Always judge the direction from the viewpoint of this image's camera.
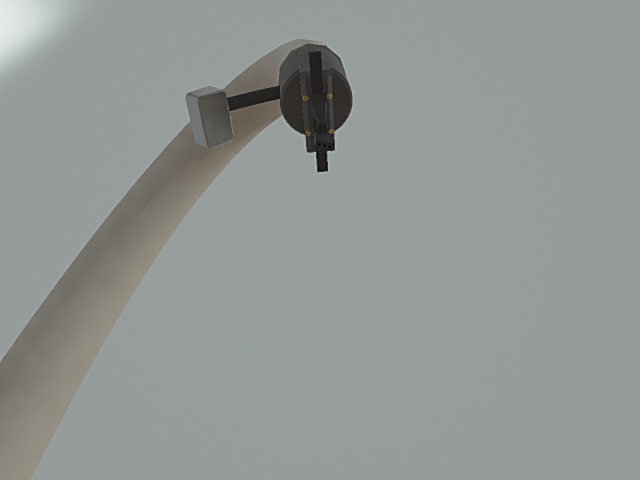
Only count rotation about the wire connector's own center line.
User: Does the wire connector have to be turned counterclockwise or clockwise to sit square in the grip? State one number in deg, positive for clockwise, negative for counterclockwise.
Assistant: -17
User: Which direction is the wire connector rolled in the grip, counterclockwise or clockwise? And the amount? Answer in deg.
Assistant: 17 deg clockwise
